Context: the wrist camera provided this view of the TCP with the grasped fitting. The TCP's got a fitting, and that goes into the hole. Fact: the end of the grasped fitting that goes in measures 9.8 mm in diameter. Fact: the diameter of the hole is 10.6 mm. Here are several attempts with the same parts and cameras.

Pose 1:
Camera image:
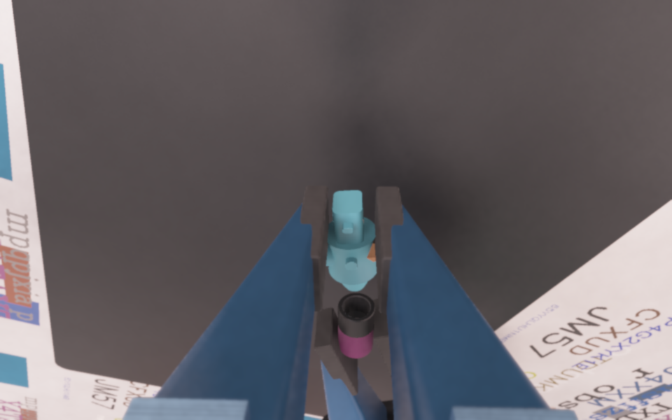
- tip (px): (355, 284)

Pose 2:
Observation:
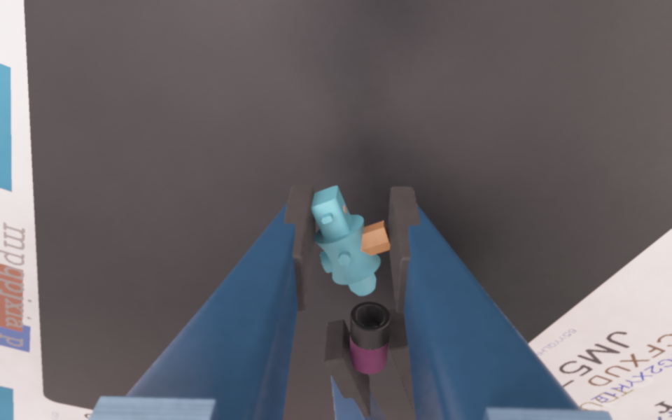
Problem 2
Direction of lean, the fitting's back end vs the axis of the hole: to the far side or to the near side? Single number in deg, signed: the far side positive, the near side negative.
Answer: +7
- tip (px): (365, 289)

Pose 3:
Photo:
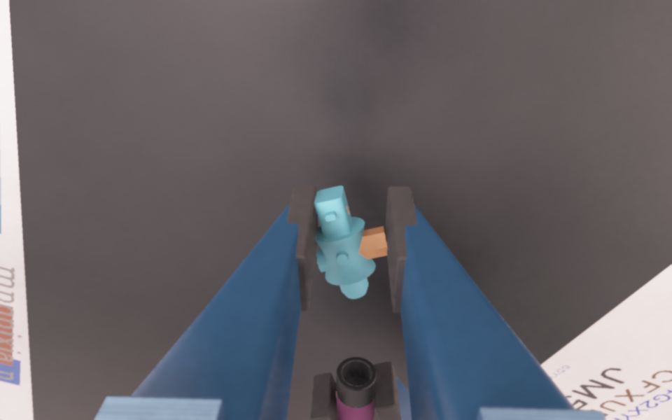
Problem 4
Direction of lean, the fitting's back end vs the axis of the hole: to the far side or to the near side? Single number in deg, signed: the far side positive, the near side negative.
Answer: +9
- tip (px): (356, 292)

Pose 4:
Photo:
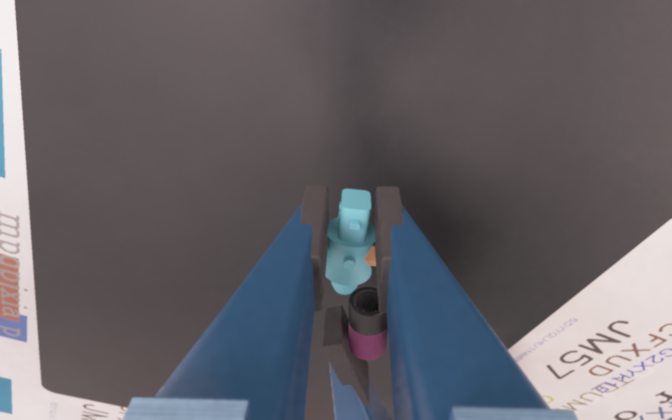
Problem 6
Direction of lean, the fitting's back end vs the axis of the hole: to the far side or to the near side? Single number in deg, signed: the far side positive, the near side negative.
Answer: +1
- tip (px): (343, 287)

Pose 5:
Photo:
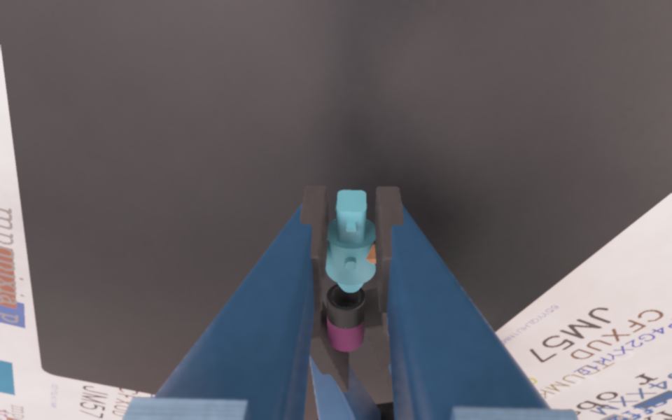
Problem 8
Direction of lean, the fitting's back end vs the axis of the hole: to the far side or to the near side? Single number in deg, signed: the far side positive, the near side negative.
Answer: 0
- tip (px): (350, 285)
